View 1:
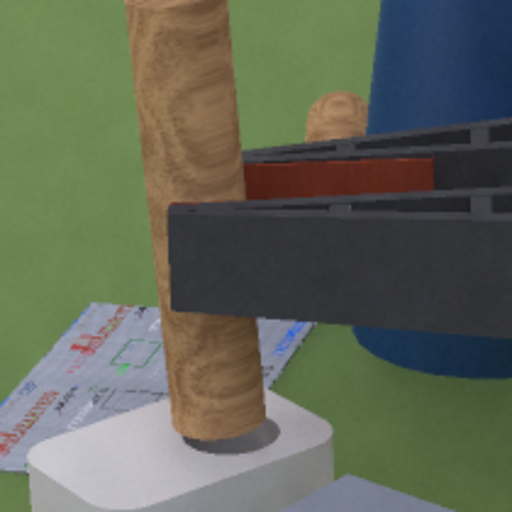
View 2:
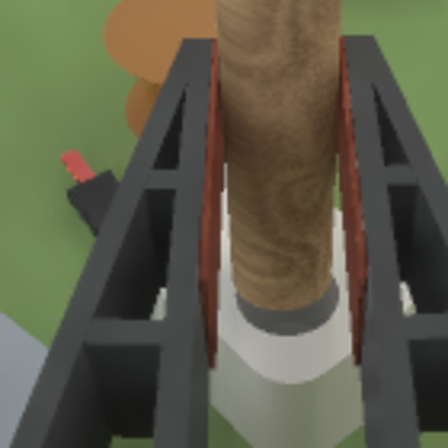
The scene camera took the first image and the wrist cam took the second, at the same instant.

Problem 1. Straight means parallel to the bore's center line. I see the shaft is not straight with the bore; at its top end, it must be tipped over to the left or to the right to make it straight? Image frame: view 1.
It must be tipped to the right.
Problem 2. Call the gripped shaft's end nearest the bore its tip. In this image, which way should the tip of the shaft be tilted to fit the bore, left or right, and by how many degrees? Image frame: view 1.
Left, 3 degrees
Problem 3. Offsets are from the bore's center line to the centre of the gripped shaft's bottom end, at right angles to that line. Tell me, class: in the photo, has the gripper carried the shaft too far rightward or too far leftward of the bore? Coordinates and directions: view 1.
It has carried it too far leftward.
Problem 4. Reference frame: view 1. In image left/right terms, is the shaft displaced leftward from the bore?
Yes
